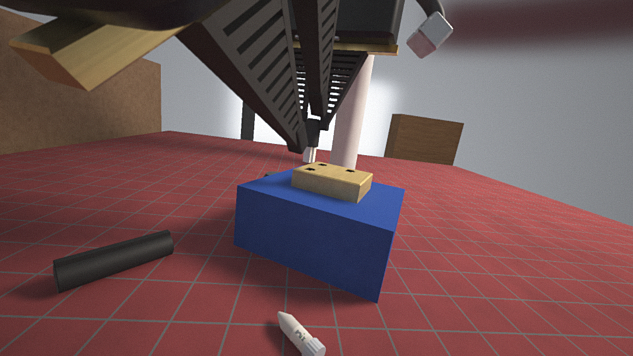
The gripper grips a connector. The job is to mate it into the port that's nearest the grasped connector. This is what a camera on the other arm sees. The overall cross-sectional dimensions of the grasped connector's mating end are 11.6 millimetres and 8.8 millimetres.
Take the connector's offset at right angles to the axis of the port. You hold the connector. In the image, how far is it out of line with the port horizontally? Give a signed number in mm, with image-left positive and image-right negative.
+2 mm
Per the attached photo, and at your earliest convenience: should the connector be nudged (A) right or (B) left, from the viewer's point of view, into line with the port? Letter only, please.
A
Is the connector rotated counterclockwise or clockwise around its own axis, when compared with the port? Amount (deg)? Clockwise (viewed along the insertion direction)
Hard to tell from this view: probably between 29 degrees clockwise and 10 degrees counterclockwise. A closer look or another angle would help.
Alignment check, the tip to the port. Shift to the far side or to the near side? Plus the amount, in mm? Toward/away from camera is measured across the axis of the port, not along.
Hard to tell from this view: probably between 3 mm to the far side and 21 mm to the far side. I'd look again from closer, or from another side.
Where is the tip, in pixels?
(308, 161)
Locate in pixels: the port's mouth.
(309, 169)
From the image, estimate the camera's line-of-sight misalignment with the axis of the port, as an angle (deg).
77
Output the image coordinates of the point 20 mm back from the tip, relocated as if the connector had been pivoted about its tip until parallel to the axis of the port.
(310, 140)
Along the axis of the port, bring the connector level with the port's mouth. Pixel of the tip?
(307, 170)
